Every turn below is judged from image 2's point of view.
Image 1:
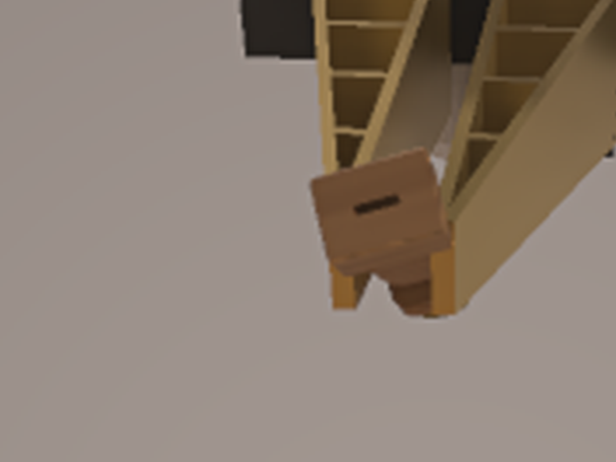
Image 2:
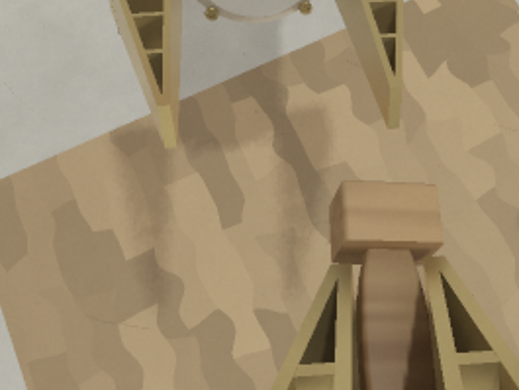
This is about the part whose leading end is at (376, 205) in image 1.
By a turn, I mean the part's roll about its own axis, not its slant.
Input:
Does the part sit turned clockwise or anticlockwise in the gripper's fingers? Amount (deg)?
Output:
17° clockwise
